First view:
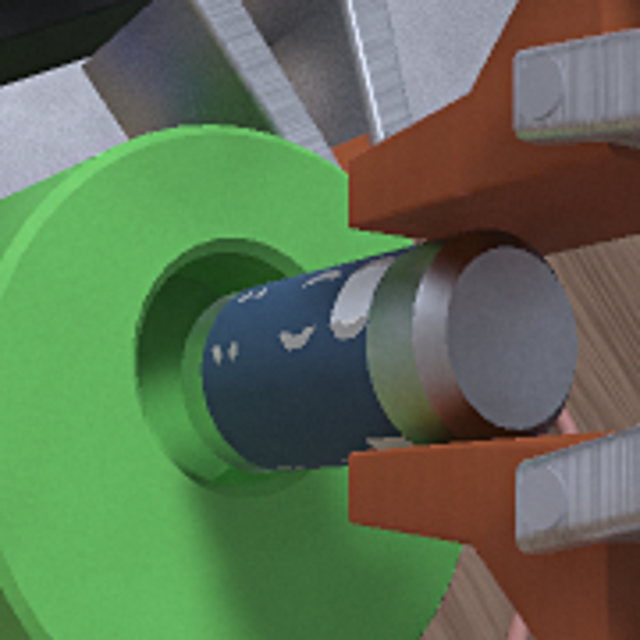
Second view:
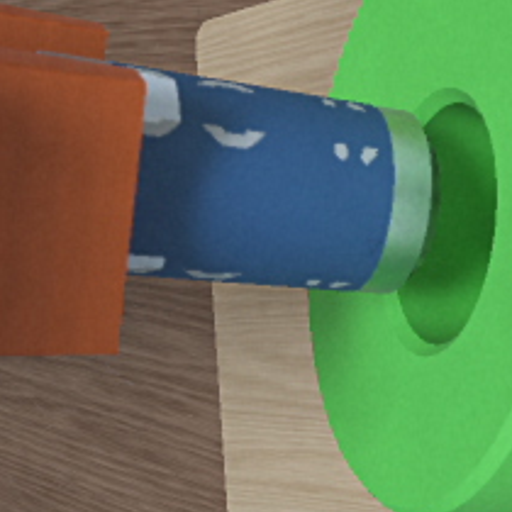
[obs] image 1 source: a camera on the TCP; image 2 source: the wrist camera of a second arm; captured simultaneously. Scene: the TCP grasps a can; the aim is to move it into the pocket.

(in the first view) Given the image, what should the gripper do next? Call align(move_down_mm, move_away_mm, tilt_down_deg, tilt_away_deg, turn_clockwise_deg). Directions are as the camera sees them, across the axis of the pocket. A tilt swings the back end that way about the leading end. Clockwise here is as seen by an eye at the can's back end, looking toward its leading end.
align(-1.7, 1.7, 0, 0, 0)
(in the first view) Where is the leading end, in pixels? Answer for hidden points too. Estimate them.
(246, 383)
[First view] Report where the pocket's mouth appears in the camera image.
(244, 368)
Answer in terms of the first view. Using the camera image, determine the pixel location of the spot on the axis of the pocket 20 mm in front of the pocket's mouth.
(357, 347)
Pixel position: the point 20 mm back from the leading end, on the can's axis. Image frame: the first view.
(361, 364)
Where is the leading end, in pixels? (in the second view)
(407, 205)
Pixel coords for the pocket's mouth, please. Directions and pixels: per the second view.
(430, 223)
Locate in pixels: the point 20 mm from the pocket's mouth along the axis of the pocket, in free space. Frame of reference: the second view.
(255, 204)
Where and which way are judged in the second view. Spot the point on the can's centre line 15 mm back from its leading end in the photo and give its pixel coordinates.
(277, 189)
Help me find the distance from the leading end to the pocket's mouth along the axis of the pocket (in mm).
2 mm
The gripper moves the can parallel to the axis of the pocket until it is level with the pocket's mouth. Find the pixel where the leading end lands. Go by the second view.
(426, 207)
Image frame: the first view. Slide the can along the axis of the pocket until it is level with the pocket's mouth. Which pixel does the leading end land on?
(235, 385)
